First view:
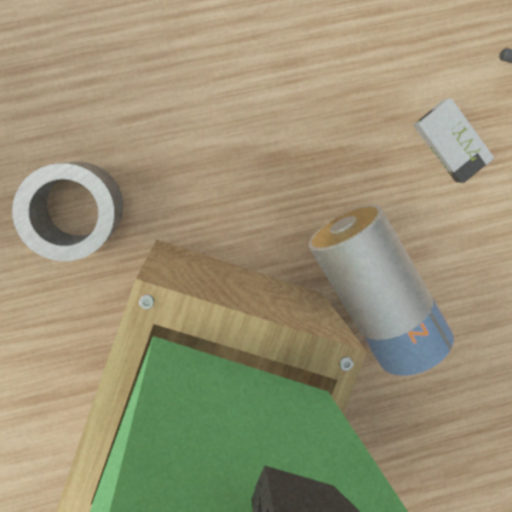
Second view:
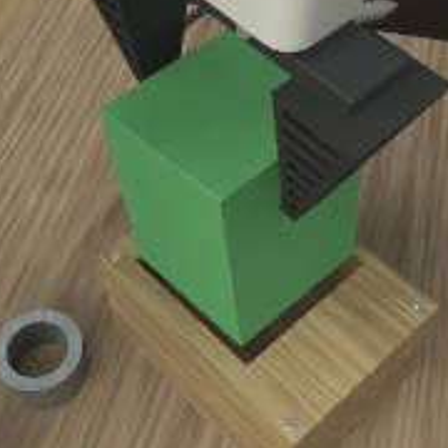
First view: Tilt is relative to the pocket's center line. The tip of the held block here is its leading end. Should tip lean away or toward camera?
toward

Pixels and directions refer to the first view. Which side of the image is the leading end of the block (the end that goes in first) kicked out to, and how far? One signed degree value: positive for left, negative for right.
2°

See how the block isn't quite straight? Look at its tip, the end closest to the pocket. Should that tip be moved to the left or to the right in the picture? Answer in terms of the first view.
Right

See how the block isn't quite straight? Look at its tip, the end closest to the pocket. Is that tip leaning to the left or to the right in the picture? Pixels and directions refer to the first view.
Left

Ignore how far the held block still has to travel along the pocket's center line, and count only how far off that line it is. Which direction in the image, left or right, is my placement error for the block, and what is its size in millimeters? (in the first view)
Left, 1 mm

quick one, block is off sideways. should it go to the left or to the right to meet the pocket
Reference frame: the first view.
to the right
